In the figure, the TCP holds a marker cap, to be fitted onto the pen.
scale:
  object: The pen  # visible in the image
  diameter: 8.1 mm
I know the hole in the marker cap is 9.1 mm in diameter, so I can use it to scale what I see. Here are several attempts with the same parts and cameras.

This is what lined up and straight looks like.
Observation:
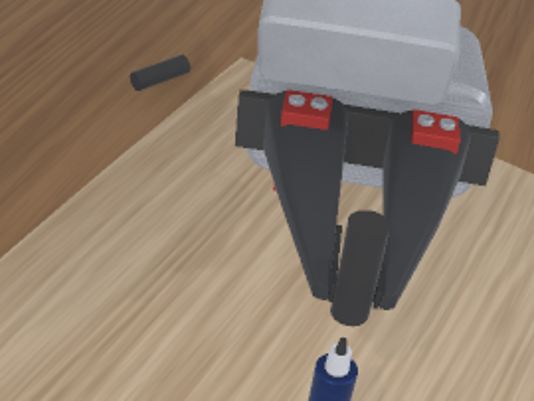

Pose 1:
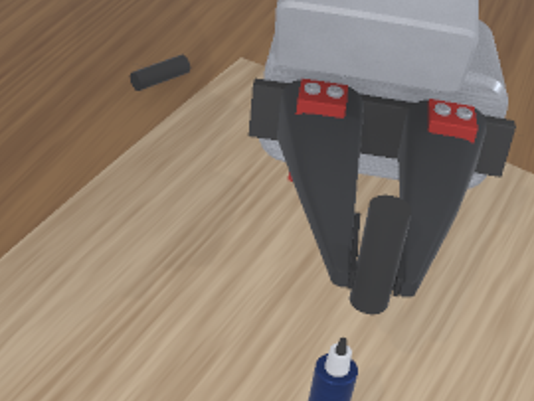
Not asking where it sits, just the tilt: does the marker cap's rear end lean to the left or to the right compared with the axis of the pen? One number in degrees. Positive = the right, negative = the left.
0
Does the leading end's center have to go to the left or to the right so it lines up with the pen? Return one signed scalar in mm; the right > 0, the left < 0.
-5.0
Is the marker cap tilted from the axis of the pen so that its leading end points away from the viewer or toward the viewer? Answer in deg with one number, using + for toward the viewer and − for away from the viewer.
1
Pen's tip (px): (343, 340)
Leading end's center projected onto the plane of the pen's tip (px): (358, 342)
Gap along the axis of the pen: 18.5 mm

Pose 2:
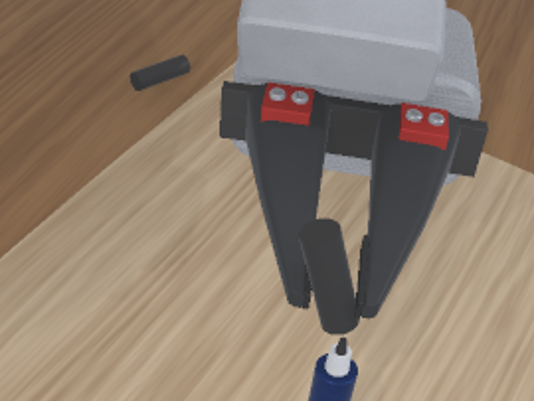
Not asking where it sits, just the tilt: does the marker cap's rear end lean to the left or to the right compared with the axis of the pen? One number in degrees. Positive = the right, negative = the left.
-18
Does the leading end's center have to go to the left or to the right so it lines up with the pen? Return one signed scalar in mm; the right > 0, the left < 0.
2.2
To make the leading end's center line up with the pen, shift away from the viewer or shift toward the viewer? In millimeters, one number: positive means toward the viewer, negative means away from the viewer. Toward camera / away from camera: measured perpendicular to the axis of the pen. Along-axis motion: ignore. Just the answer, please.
-3.0
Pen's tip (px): (343, 340)
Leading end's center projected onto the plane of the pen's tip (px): (335, 345)
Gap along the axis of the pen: 10.5 mm

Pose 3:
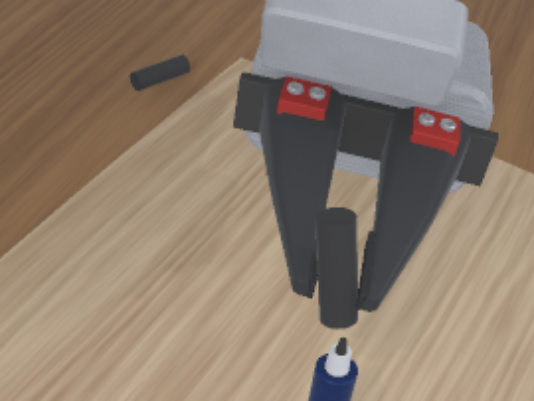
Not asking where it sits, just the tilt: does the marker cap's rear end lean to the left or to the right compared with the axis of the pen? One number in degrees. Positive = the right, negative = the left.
-11
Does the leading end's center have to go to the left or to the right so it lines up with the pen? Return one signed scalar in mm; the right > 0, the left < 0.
2.9
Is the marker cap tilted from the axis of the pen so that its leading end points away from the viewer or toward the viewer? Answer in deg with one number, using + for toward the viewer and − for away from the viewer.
9
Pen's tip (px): (343, 340)
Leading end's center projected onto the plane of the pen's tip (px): (334, 339)
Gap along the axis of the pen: 9.6 mm

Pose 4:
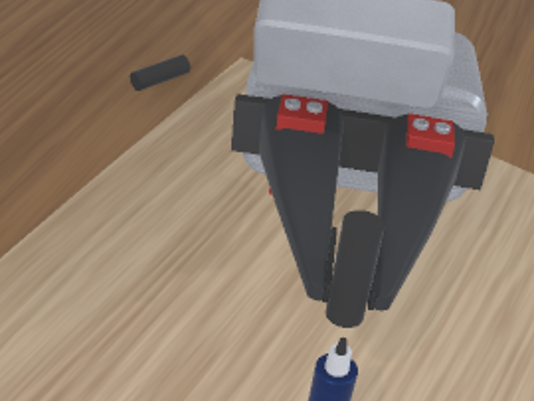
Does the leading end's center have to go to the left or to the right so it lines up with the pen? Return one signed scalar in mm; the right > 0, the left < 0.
1.4
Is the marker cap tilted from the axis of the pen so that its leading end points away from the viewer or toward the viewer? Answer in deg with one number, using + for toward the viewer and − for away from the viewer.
2
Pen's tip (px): (343, 340)
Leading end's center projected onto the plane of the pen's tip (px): (339, 339)
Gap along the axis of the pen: 11.0 mm

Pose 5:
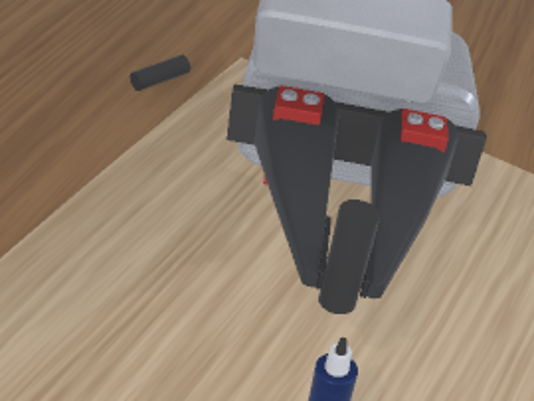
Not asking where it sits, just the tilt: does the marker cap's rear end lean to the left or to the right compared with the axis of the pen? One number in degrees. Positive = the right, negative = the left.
2
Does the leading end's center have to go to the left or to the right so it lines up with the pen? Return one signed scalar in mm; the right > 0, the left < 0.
4.6
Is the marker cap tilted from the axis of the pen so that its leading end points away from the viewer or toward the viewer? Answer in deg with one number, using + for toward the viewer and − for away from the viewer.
1
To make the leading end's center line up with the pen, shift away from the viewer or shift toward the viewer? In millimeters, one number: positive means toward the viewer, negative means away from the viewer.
5.6
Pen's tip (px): (343, 340)
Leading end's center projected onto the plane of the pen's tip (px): (332, 325)
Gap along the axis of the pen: 10.6 mm
